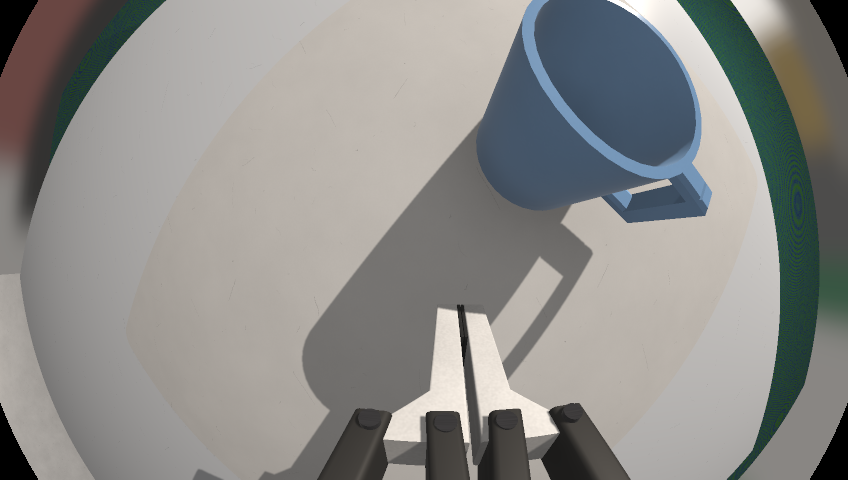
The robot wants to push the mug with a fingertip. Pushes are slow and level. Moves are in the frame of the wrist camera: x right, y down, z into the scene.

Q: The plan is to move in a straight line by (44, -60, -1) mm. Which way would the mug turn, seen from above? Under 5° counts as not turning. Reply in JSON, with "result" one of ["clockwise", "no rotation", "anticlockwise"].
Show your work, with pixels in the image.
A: The push goes from (458, 319) to (572, 154).
In the image, it goes mostly up.
The center of mass is at (575, 133). Projected to the push's height, it's at (591, 121).
The push's line passes through the center of mass.
Pushing up, through the center of mass, slides it with almost no turn.
Answer: {"result": "no rotation"}

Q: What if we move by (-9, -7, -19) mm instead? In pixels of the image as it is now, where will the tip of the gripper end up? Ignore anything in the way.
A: (434, 313)

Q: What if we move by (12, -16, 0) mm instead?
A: (495, 273)

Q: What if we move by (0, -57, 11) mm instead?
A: (455, 164)

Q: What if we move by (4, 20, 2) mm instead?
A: (467, 368)

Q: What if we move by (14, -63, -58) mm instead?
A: (574, 37)

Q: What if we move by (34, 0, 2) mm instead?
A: (547, 313)

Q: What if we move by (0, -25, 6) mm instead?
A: (457, 245)

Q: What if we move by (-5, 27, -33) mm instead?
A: (449, 443)
